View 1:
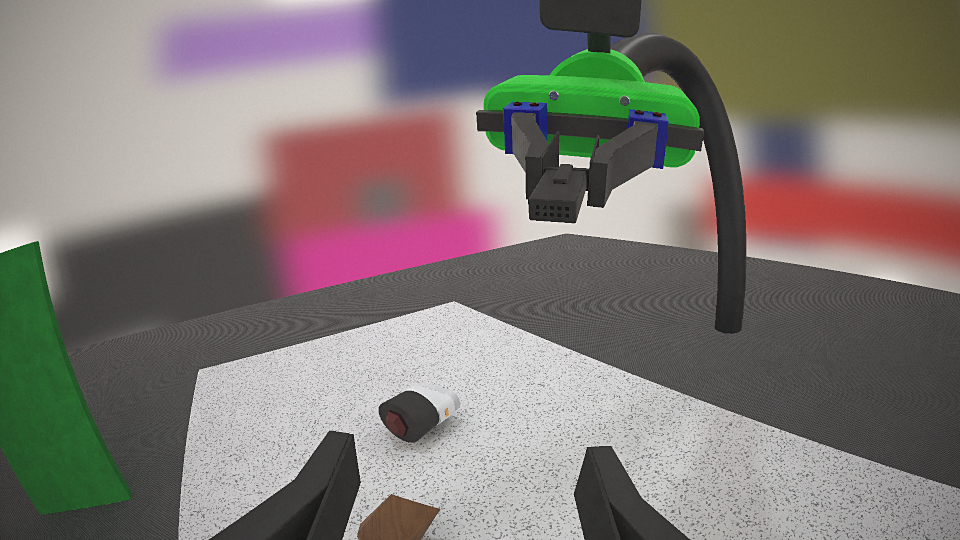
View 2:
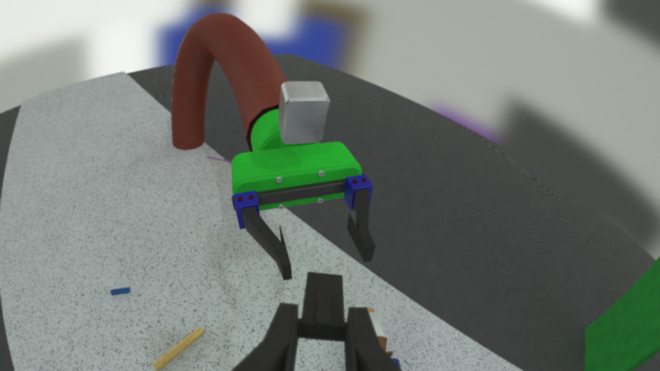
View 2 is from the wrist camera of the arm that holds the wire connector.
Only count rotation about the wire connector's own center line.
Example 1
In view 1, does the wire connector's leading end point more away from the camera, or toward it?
Toward

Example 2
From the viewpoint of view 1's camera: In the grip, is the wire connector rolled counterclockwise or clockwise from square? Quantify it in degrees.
3° counterclockwise
